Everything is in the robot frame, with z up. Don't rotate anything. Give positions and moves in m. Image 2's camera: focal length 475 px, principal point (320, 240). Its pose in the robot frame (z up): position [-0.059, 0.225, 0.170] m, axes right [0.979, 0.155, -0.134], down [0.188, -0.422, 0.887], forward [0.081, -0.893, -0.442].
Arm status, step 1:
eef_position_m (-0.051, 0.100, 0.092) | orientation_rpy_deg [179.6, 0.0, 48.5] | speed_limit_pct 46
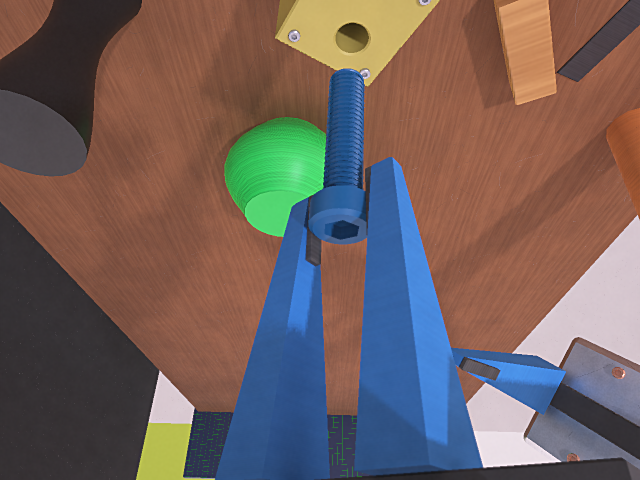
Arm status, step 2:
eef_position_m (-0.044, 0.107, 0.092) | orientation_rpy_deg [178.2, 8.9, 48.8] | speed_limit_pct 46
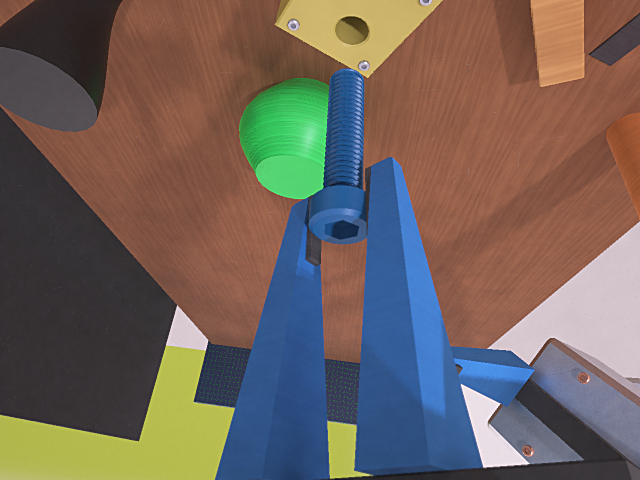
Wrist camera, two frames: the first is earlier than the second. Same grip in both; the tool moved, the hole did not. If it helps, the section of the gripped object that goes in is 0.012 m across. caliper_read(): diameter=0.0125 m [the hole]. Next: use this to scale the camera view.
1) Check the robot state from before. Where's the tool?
(-0.044, 0.107, 0.092)
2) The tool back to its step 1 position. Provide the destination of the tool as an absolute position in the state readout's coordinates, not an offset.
(-0.051, 0.100, 0.092)
